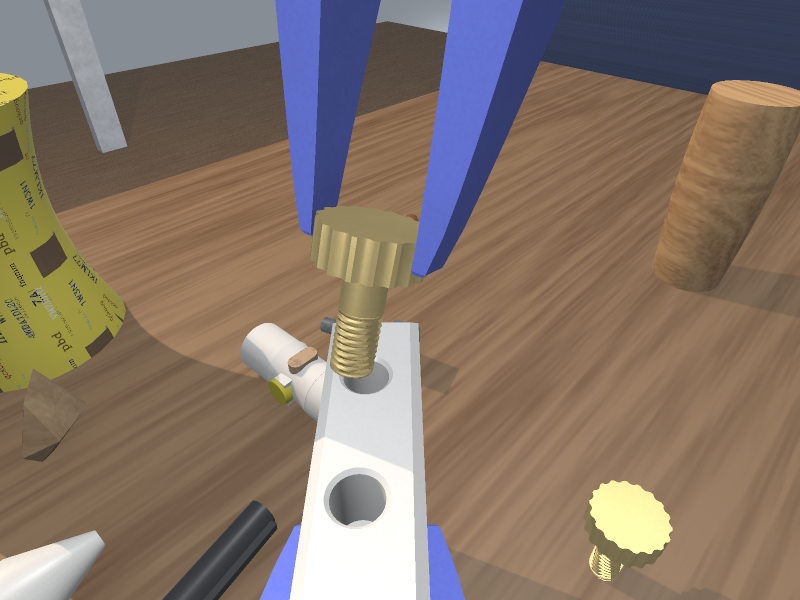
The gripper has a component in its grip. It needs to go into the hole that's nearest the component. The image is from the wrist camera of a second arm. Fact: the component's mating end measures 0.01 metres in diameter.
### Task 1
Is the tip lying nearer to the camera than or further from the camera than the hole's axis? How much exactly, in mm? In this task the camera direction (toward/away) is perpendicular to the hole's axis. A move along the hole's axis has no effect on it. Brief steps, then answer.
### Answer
Tip at (351, 367), hole at (366, 374)
Gap along the axis ≈ 2.1 mm
Pushed straight in, it lands at (351, 374)
Its miss has a component of 1.2 px further from the camera
Scale that way ≈ 3.21 px/mm
Offset = 1.2 / 3.21 = 0.4 mm
Answer: further, 0.4 mm
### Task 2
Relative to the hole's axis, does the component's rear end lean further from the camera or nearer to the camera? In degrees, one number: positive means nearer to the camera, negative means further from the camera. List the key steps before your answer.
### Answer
If it were straight, the component would be seen about 45° from end-on
It's seen about 59° from end-on
Its rear end leans 59 - 45 = 14° further from the camera, so its tip points nearer to the camera
Answer: -14
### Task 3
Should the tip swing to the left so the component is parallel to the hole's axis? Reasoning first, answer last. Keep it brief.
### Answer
Tip at (351, 367)
30 mm back along its center line: (373, 239)
If it were straight, that would be at (342, 254)
The difference has a component of 32.4 px to the right
At about 5.17 px/mm, that's 32.4 / 5.17 = 6.3 mm
Its rear end leans asin(6.3 / 30) = 12° that way, so its tip points to the left
Answer: no
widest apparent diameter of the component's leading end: 43 px
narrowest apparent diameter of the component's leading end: 22 px
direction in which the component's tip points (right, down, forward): [-0.18, 0.90, 0.39]
